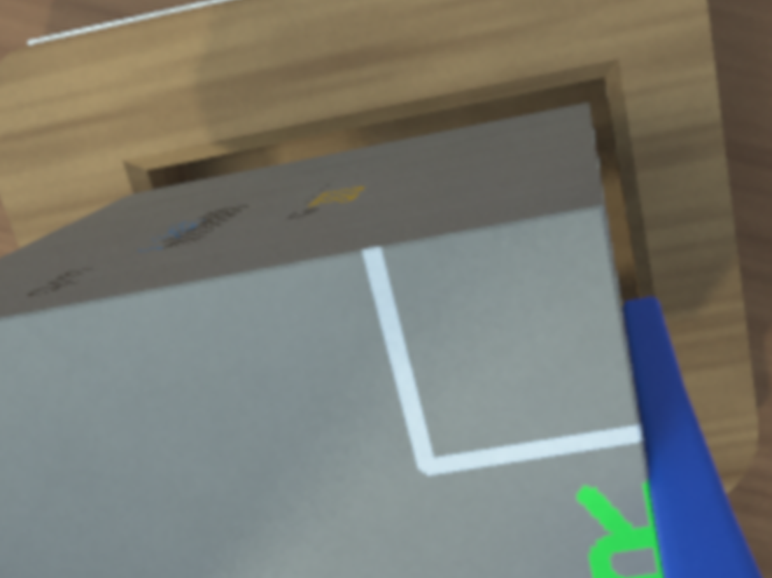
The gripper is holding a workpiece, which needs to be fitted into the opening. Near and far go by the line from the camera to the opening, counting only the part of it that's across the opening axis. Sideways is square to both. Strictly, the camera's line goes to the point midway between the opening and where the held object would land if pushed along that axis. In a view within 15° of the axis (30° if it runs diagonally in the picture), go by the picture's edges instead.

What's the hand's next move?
It's lined up and straight, so slide it straight in.
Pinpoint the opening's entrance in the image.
[408, 296]
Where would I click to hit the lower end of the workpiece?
[393, 313]
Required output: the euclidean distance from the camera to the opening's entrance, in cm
14.6 cm
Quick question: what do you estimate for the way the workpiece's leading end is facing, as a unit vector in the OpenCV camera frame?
[0.05, -0.38, 0.92]
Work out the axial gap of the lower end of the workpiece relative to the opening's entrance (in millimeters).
9.2
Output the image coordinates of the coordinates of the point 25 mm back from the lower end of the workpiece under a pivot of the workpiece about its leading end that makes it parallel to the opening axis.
[357, 381]
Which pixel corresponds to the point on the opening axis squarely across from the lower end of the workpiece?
[397, 316]
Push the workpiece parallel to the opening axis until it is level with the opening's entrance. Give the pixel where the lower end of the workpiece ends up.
[404, 293]
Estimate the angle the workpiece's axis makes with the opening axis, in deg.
0
